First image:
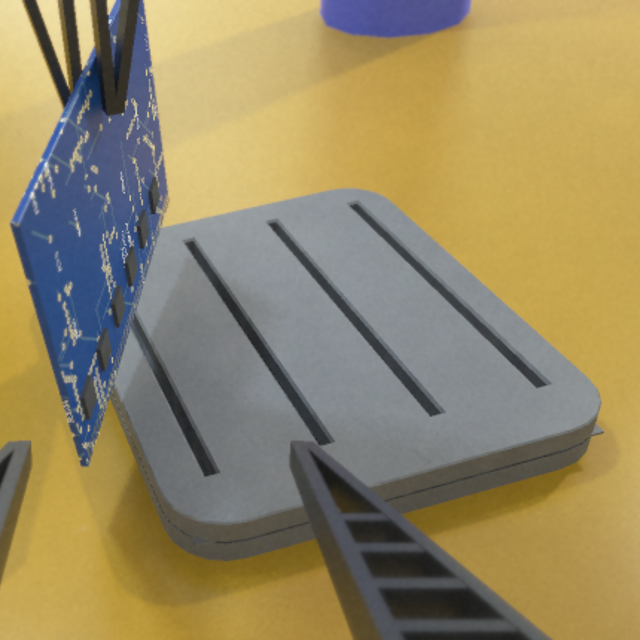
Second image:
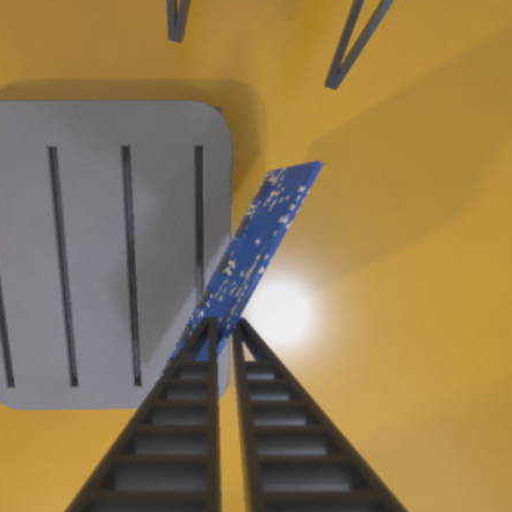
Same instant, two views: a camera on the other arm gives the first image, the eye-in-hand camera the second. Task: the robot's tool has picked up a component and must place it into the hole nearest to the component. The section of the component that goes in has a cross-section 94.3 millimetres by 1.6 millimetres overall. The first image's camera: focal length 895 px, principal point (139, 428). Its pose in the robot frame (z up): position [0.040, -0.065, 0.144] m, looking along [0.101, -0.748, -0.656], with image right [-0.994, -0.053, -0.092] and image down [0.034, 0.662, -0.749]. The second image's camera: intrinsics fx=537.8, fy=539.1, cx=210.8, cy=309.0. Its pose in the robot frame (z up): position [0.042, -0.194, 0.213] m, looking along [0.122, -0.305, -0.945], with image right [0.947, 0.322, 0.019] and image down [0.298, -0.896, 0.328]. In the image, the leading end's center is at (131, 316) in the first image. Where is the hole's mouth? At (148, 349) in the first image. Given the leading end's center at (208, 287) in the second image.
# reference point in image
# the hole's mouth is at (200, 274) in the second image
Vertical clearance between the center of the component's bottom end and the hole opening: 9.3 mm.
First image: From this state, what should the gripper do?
Tilt the component's tail end 3° to the right and 8° further from the camera, pivoting on its leading end. Twist it 28° anticlockwise, as seen from its tail end. Move the component 3 mm to the right and 1 mm nearer to the camera. Then push it straight in.
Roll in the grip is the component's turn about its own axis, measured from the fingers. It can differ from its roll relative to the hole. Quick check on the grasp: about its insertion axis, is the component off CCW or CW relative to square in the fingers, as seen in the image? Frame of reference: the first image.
CW
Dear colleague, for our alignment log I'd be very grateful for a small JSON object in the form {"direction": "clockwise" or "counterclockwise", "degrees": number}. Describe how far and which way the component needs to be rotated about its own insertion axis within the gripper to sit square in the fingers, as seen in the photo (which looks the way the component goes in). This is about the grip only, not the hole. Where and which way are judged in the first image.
{"direction": "counterclockwise", "degrees": 28}
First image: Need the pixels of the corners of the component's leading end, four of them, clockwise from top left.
(162, 206), (167, 206), (91, 458), (84, 458)
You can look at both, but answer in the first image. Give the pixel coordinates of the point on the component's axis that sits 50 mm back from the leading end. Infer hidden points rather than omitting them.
(96, 134)
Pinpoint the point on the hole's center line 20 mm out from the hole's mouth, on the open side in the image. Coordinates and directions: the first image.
(140, 281)
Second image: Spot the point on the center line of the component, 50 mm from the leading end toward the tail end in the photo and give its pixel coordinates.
(224, 317)
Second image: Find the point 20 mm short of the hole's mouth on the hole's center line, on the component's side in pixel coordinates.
(200, 290)
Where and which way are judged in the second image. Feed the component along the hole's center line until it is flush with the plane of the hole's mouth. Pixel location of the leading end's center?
(207, 280)
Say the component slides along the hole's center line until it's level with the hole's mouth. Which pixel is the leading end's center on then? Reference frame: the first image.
(134, 347)
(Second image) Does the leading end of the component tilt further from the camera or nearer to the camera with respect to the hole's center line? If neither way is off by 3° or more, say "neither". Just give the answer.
further
